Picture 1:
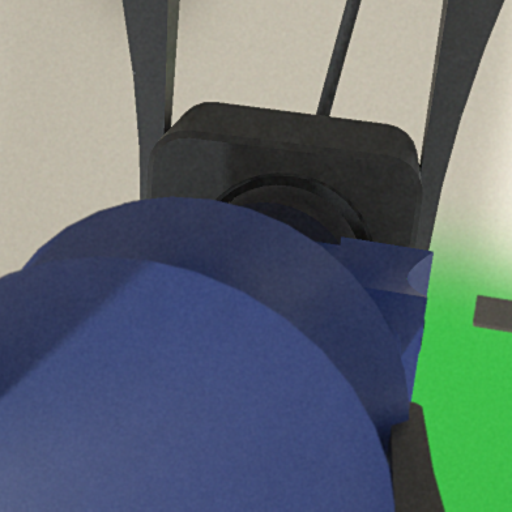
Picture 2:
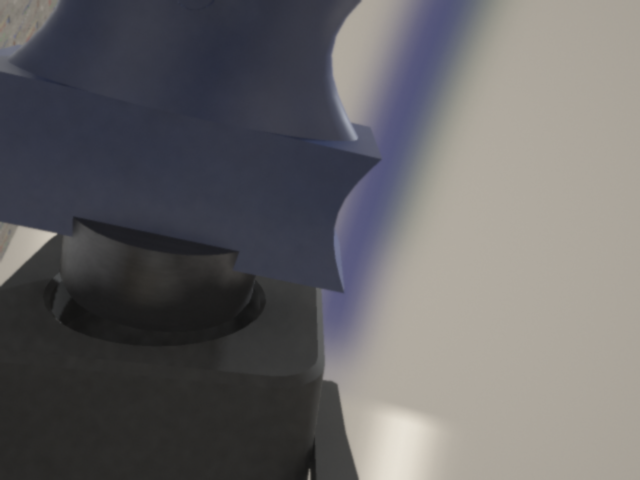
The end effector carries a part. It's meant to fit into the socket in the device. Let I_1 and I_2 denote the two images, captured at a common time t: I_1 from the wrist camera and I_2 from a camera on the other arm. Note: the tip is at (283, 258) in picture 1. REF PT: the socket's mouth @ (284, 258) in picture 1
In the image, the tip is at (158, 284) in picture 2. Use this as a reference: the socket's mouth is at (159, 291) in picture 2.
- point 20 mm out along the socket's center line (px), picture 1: (272, 302)
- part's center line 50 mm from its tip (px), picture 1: (209, 380)
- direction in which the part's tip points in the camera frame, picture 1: [0.08, -0.28, 0.96]
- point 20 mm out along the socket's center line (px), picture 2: (164, 177)
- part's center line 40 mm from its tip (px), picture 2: (197, 41)
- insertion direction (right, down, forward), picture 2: [-0.12, 0.93, 0.34]
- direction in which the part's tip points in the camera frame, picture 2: [-0.23, 0.90, 0.37]
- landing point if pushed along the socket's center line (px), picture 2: (158, 293)
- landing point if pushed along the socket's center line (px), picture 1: (284, 255)
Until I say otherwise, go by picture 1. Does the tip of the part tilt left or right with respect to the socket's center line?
right
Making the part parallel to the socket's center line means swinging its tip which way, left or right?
left
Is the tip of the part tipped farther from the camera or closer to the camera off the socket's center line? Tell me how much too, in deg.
farther, 1°
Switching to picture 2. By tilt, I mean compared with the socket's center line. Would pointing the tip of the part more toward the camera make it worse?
No
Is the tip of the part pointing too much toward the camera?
No
